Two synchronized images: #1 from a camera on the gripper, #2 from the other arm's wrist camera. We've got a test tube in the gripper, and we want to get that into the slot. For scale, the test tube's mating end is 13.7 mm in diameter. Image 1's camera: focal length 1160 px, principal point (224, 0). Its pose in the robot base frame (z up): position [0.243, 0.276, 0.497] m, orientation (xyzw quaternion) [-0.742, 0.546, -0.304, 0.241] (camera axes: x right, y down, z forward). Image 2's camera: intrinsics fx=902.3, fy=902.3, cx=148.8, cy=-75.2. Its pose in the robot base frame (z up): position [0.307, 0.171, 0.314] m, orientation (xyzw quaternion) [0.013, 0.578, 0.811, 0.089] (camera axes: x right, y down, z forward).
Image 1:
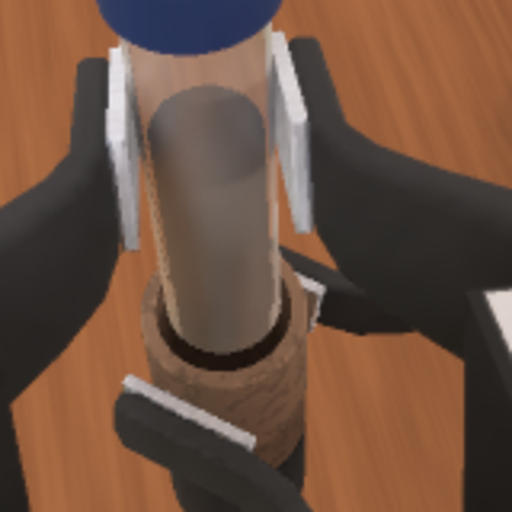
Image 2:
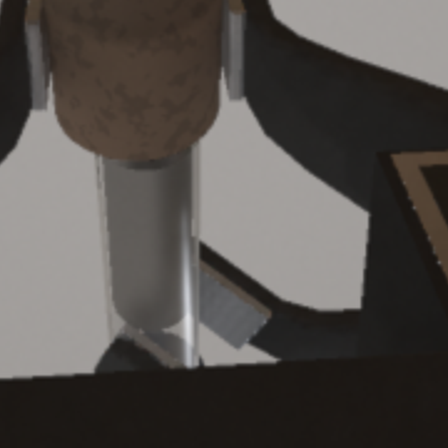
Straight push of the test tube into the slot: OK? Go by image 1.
No. Move the test tube 1.2 mm further from the camera. Then guide it straight in.

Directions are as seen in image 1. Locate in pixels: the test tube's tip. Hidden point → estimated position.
(224, 304)

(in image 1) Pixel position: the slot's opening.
(223, 307)

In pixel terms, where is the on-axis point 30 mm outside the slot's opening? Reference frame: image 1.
(210, 163)

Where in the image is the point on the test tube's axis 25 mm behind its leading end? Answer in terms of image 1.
(211, 183)

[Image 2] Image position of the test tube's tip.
(146, 123)

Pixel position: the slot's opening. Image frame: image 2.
(137, 101)

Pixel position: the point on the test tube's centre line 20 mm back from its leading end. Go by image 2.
(149, 230)

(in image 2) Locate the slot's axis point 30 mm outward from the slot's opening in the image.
(143, 260)

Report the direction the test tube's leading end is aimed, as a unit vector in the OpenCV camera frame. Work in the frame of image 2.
[-0.02, -0.85, -0.53]

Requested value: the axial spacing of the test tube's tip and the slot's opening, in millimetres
3.1

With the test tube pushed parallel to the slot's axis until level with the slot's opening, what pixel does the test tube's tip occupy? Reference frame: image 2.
(145, 105)

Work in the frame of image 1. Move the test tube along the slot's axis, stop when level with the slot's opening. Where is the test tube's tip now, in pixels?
(225, 316)
